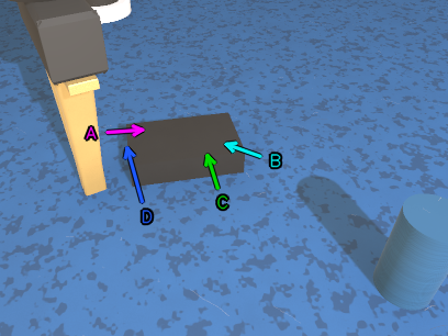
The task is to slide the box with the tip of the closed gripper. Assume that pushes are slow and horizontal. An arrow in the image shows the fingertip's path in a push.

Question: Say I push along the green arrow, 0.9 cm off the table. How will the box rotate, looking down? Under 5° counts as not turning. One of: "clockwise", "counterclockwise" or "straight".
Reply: counterclockwise
